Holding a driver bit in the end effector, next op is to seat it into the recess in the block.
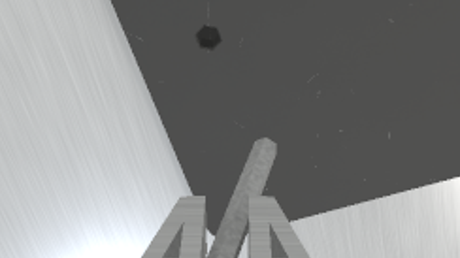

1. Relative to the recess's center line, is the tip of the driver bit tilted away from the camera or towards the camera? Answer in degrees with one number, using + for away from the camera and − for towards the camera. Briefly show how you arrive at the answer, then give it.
Tip at x=265, y=146
20 mm back along its center line: x=238, y=217
If it were straight, that would be at x=270, y=210
The difference has a component of 10.3 px away from the camera
At about 5.58 px/mm, that's 10.3 / 5.58 = 1.8 mm
Its back end leans asin(1.8 / 20) = 5° that way, so its tip points towards the camera
Answer: -5

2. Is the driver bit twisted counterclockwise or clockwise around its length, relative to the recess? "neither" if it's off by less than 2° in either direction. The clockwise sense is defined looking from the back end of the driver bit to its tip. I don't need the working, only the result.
Clockwise

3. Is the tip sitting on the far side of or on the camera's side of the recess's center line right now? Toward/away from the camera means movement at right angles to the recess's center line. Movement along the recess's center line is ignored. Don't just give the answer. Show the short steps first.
Tip at x=265, y=146, recess at x=208, y=37
Gap along the axis ≈ 35.5 mm
Pushed straight in, it lands at x=260, y=68
Its miss has a component of 29.9 px away from the camera
Scale that way ≈ 4.62 px/mm
Offset = 29.9 / 4.62 = 6.5 mm
Answer: Far side

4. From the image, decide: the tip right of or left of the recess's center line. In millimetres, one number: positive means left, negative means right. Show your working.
Tip at x=265, y=146, recess at x=208, y=37
Gap along the axis ≈ 35.5 mm
Pushed straight in, it lands at x=260, y=68
Its miss has a component of 52.4 px right
Scale that way ≈ 4.77 px/mm
Offset = 52.4 / 4.77 = 11.0 mm
Answer: -11.0

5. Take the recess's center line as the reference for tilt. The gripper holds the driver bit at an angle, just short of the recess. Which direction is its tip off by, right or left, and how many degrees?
Right, 14 degrees

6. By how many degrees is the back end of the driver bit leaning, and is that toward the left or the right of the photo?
14°, toward the left.

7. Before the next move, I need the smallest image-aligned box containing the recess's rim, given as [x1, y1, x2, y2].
[196, 26, 219, 48]

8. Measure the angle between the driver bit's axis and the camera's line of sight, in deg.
35°

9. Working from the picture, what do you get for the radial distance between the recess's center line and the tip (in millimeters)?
12.7 mm
